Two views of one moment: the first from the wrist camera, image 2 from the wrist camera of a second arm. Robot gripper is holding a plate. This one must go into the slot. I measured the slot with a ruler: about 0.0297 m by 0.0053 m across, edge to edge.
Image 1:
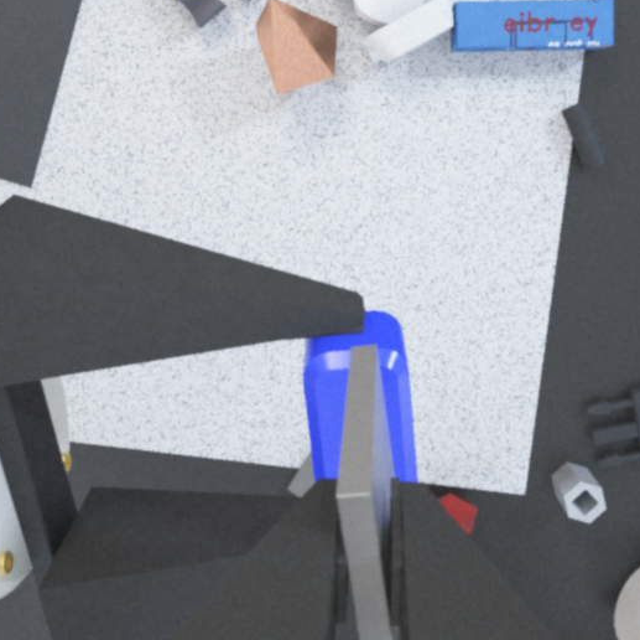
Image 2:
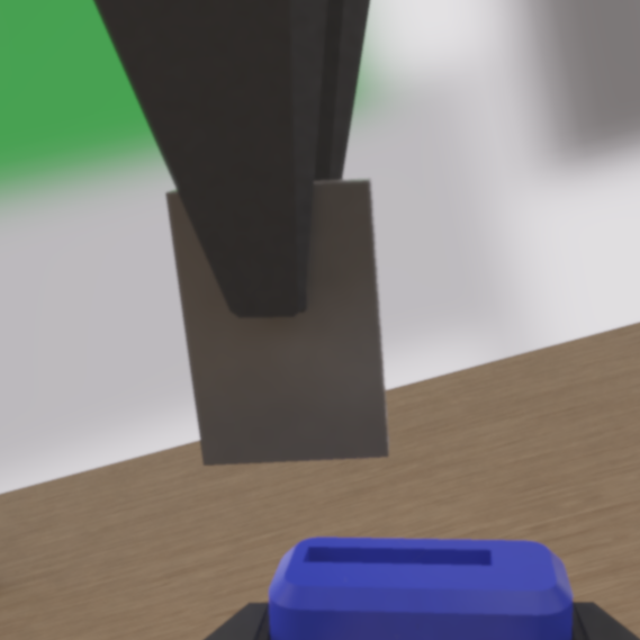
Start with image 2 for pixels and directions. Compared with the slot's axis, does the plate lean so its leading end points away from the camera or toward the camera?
Away
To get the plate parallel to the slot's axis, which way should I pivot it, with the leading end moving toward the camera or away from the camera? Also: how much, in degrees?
Toward, 3 deg
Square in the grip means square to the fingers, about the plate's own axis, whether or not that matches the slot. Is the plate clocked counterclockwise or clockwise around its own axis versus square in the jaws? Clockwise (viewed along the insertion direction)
Counterclockwise
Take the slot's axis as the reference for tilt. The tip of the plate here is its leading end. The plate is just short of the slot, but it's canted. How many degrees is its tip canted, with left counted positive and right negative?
-3°
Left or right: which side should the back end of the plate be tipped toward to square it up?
Right
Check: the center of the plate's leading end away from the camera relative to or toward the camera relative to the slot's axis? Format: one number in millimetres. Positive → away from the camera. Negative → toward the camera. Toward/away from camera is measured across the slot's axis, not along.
+3
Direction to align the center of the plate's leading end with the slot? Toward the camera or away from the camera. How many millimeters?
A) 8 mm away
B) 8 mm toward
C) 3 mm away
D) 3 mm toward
D
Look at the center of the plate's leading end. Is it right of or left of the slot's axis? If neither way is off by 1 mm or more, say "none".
Left
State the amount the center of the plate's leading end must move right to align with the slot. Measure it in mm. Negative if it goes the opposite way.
+15
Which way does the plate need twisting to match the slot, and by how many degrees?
Clockwise, 2°
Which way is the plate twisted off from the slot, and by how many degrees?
Counterclockwise, 2°
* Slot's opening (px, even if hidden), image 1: [371, 442]
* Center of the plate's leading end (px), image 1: [374, 419]
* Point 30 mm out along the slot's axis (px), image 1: [378, 549]
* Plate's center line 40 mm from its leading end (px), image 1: [368, 581]
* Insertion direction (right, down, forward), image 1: [0.02, -0.32, 0.95]
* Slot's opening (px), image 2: [398, 555]
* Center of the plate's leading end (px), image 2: [297, 456]
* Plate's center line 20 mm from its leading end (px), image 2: [285, 333]
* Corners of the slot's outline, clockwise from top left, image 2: [308, 546], [491, 549], [492, 565], [302, 562]
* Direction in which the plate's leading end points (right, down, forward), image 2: [0.06, 0.96, 0.29]
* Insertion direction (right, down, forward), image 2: [0.01, 0.97, 0.23]
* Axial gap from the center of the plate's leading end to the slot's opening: 16 mm
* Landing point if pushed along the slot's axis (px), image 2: [301, 550]
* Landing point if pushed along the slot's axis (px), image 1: [371, 372]
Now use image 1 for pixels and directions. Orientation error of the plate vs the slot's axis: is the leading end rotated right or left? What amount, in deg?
Right, 3 deg
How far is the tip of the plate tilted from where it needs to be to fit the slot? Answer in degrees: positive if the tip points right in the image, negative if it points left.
+3°
